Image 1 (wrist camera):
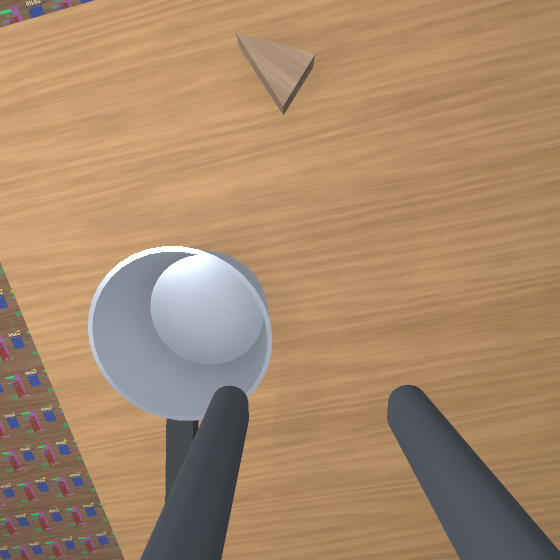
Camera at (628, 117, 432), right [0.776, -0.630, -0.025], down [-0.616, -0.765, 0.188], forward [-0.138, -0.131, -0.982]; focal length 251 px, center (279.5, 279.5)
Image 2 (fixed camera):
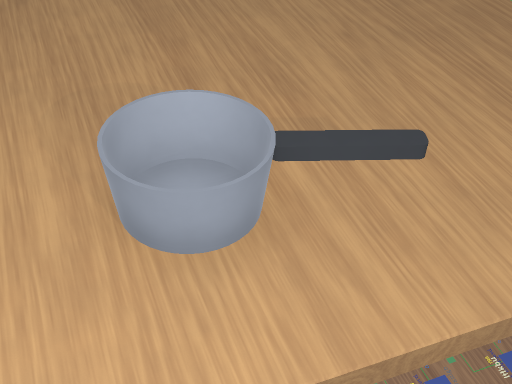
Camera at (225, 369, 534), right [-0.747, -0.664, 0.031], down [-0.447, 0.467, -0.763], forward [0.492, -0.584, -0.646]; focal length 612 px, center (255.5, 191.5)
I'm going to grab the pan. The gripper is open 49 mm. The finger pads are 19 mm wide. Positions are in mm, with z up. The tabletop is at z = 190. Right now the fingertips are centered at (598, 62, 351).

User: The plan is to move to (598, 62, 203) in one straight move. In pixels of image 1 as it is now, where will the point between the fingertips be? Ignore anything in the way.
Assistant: (298, 298)

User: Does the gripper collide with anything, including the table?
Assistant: Yes

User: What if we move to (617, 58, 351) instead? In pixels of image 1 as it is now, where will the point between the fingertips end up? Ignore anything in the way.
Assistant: (366, 386)

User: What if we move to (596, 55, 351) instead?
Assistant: (324, 422)

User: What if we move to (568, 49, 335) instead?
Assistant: (276, 439)
